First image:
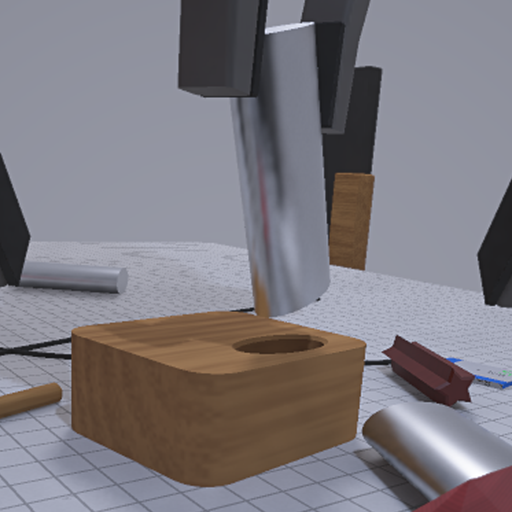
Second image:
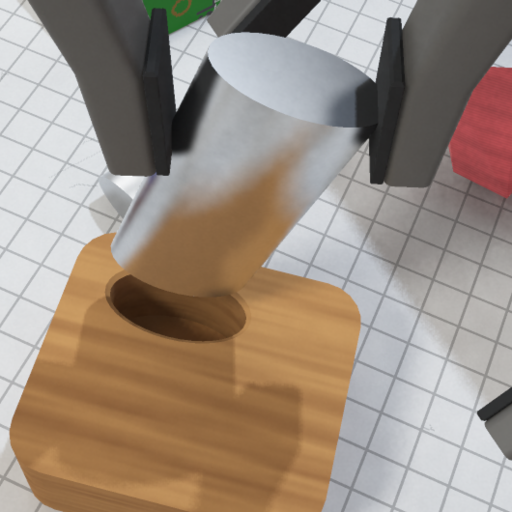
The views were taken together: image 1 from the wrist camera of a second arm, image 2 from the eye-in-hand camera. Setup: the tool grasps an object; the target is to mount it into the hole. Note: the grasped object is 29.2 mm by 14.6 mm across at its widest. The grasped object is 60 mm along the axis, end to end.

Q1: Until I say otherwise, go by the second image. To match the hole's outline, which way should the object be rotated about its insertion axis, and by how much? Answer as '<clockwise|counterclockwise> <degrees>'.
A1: clockwise 11
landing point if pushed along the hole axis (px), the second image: [180, 293]
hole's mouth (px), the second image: [178, 303]
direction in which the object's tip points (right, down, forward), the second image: [-0.37, 0.42, 0.83]
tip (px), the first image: [293, 294]
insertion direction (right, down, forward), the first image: [-0.06, 0.96, 0.27]

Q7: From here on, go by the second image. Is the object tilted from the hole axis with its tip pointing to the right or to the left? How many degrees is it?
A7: 17 deg left

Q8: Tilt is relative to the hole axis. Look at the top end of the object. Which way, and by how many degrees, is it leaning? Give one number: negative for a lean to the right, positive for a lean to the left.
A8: -17°
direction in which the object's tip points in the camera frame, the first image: [0.12, 0.87, 0.48]

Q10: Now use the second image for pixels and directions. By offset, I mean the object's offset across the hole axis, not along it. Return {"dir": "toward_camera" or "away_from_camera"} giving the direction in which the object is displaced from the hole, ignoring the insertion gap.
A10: {"dir": "away_from_camera"}

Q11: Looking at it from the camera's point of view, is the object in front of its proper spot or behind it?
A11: behind
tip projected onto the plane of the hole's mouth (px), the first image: [289, 345]
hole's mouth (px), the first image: [281, 343]
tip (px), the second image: [181, 261]

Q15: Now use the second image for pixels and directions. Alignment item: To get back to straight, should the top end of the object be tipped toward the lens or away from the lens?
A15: The top end should be tipped 3° away from the lens.

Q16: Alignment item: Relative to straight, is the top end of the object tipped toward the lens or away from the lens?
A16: The top end is tipped 3° toward the lens.
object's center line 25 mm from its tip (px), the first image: [284, 194]
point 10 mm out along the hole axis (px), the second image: [178, 280]
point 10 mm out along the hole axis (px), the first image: [284, 305]
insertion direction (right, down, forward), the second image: [-0.09, 0.49, 0.87]
